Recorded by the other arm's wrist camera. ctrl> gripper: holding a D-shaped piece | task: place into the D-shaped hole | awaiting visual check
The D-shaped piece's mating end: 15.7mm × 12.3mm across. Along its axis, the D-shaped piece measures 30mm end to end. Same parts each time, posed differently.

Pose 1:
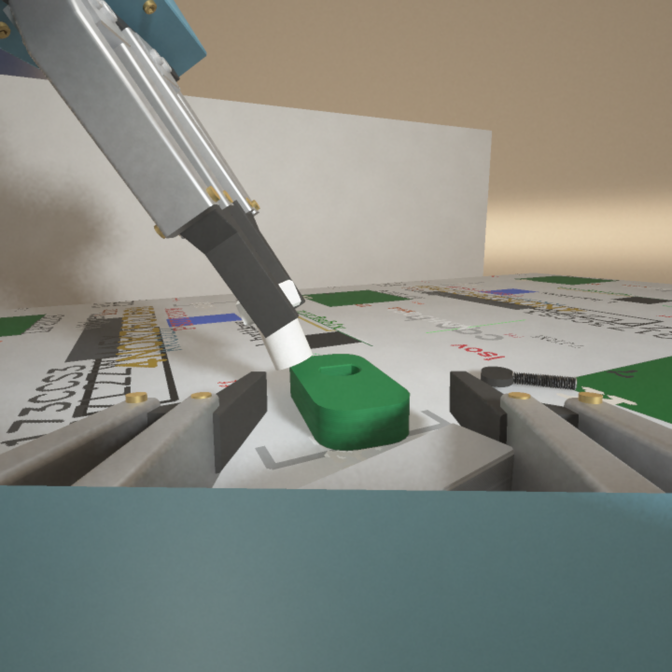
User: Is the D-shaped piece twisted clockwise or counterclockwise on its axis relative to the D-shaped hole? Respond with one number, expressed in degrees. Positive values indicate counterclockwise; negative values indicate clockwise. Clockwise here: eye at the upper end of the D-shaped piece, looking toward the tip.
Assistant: -6
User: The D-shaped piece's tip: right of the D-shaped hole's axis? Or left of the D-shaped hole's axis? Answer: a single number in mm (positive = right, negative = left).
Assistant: -18.2
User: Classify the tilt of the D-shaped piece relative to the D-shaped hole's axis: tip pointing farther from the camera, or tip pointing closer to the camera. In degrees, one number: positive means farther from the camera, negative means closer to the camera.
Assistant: -5
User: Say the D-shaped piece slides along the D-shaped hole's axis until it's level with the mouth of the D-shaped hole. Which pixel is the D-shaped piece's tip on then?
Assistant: x=294, y=373

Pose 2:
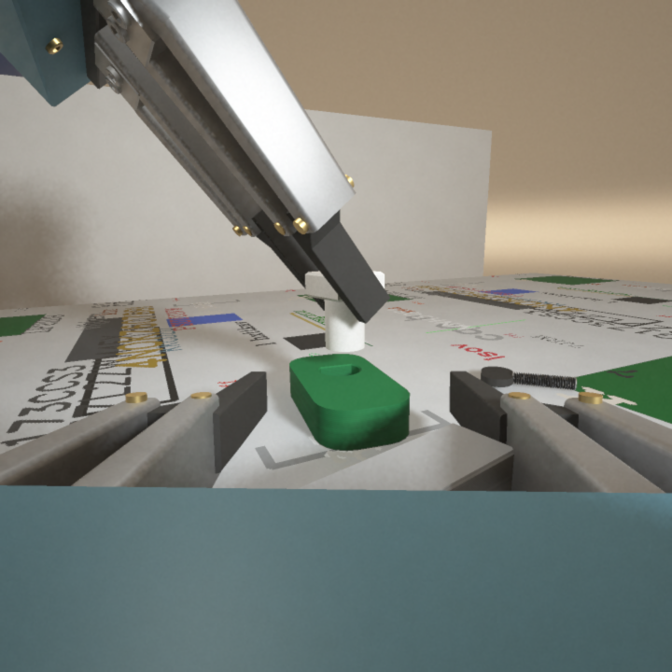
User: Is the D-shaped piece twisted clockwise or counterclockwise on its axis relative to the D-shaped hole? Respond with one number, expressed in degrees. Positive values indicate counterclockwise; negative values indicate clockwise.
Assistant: +18
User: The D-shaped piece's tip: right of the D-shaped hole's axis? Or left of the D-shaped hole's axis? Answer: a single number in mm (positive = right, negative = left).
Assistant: +2.2
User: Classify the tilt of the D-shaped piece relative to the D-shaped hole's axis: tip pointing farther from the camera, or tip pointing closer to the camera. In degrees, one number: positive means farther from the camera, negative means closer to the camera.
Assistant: 0
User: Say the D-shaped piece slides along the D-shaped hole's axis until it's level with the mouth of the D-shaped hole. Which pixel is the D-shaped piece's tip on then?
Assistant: x=345, y=368

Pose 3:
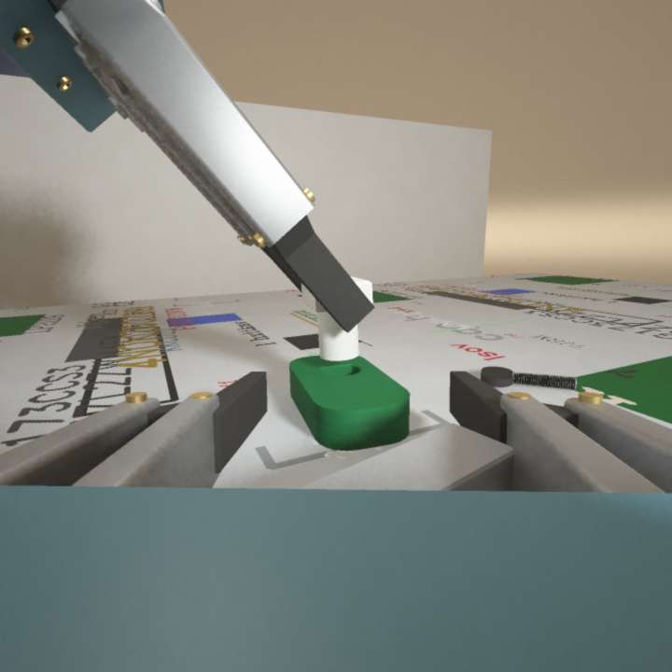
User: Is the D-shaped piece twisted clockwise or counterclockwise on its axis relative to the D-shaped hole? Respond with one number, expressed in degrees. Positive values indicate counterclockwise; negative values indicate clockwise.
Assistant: 0
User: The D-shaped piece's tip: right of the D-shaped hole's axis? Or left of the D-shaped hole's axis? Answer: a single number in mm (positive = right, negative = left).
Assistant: -0.1
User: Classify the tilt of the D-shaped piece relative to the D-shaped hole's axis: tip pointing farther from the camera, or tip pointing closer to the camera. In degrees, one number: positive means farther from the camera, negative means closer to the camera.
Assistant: +1
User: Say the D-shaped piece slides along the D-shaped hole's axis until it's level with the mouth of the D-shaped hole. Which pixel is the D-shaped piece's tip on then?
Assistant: x=339, y=368

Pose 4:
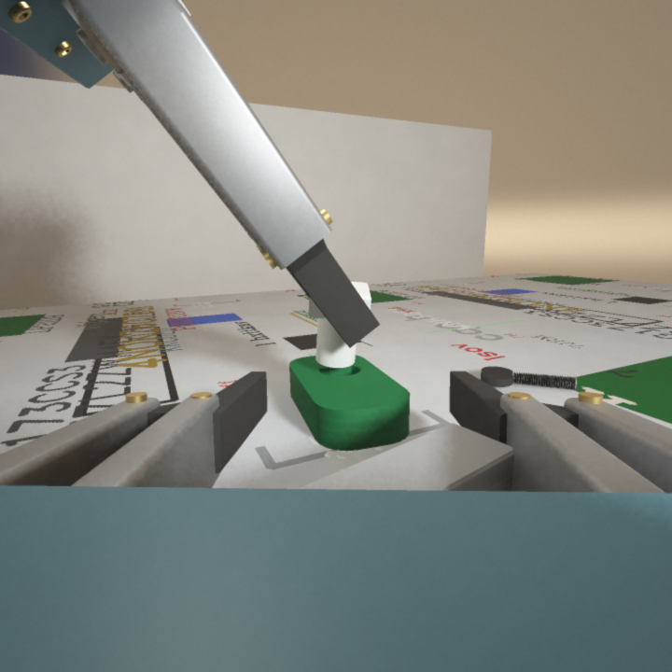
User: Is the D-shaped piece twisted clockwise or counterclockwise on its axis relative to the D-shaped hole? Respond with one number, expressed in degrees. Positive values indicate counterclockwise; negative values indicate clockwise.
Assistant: -18
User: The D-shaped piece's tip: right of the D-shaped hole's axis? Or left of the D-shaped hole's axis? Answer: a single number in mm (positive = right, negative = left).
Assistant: -1.8
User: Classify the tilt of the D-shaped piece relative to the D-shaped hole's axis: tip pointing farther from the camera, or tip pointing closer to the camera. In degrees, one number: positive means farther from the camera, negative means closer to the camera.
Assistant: +8
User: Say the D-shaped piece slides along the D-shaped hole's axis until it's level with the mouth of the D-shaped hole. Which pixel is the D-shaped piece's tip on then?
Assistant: x=335, y=369

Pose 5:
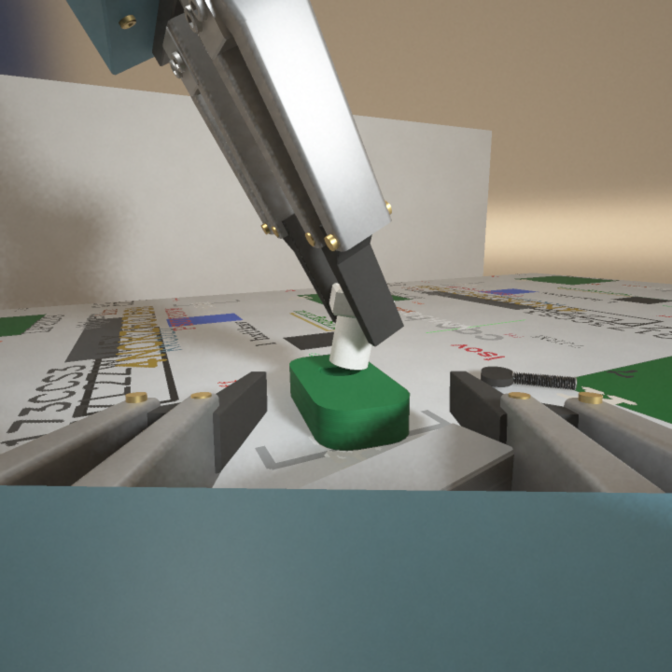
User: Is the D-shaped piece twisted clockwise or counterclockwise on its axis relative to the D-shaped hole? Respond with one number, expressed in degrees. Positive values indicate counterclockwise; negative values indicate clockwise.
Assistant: -13
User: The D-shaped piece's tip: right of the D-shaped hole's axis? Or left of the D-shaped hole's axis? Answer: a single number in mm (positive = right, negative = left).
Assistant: +3.5
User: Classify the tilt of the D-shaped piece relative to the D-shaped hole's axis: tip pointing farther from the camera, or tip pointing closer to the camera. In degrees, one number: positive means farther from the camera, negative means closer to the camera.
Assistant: 0
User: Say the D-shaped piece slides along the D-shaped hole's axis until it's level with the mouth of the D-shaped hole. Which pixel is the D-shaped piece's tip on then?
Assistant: x=348, y=368

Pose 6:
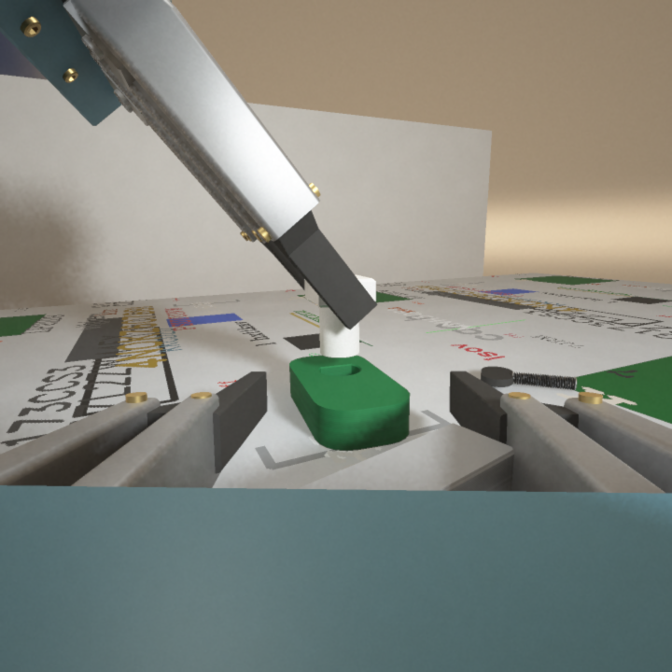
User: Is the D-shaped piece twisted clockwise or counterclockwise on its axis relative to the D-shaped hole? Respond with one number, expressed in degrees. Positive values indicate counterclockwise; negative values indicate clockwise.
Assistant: 0
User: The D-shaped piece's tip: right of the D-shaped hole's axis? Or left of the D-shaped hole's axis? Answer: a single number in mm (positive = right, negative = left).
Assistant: 0.0
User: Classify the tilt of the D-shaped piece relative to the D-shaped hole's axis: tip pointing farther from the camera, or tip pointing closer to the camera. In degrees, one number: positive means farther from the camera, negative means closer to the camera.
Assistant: 0
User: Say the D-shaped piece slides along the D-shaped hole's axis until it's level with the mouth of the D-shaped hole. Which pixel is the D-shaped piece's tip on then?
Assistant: x=339, y=369
